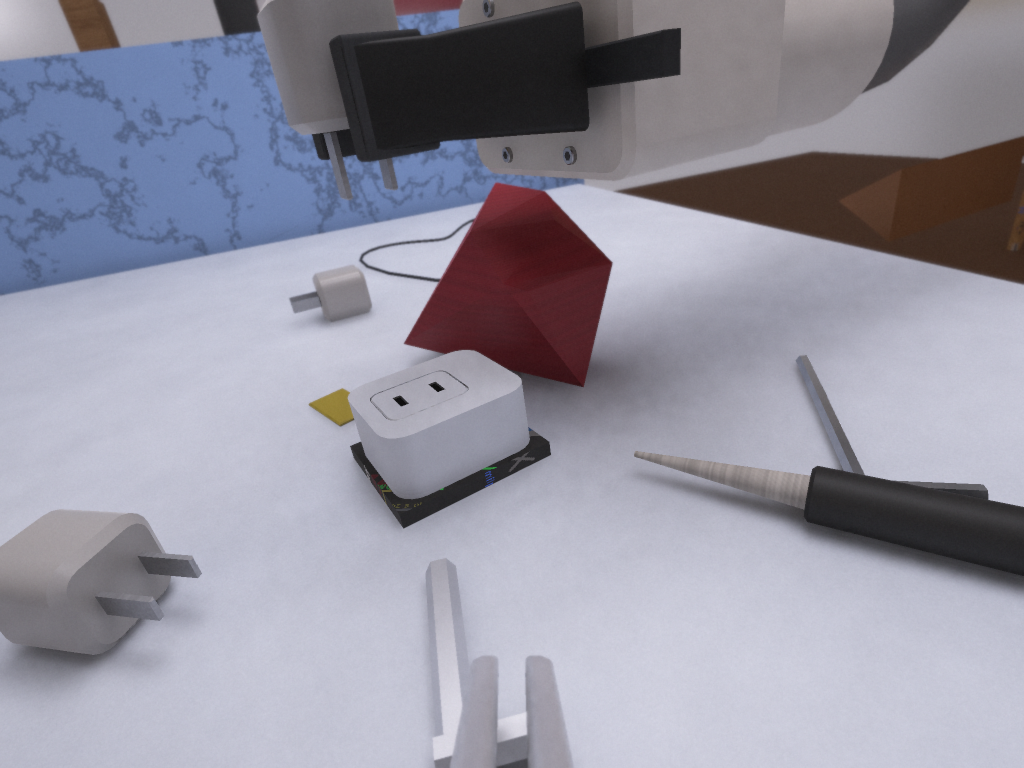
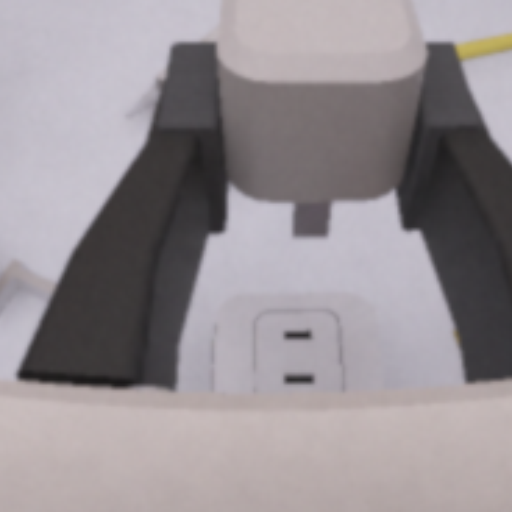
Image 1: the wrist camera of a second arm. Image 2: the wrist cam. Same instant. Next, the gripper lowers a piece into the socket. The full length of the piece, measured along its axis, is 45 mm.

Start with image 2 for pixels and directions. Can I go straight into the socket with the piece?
Yes. It's lined up and straight, so guide it straight in.
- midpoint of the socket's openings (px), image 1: [418, 393]
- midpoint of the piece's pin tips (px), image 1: [369, 194]
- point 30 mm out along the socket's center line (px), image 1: [397, 305]
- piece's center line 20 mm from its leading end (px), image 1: [349, 111]
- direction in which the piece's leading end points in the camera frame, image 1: [0.13, 0.88, 0.46]
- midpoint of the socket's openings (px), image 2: [298, 356]
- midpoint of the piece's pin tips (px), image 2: [308, 207]
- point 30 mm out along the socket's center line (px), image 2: [302, 297]
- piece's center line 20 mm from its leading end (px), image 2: [313, 129]
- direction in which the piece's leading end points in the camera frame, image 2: [0.01, 0.74, 0.68]
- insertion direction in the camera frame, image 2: [0.01, 0.74, 0.68]
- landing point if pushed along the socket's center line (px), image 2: [298, 356]
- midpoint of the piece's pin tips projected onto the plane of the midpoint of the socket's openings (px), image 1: [418, 393]
